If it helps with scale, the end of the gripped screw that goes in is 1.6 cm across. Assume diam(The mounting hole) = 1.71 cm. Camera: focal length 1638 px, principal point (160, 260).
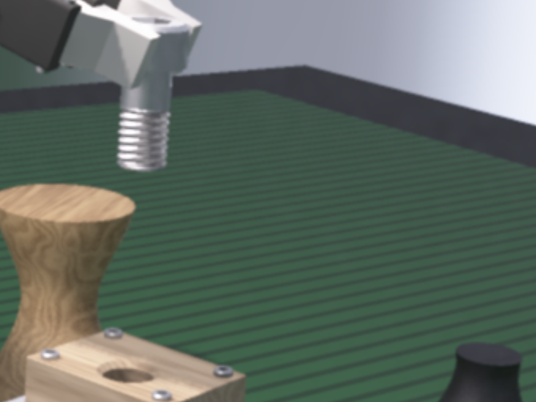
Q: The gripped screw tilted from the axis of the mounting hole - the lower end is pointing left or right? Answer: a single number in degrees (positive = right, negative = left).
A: 0
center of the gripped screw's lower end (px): (141, 165)
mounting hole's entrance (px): (128, 371)
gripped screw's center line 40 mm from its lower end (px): (149, 40)
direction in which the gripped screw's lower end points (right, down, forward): [-0.06, 0.96, 0.29]
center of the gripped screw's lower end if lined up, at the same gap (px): (141, 165)
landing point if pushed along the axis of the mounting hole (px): (128, 371)
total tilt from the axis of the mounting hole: 0°
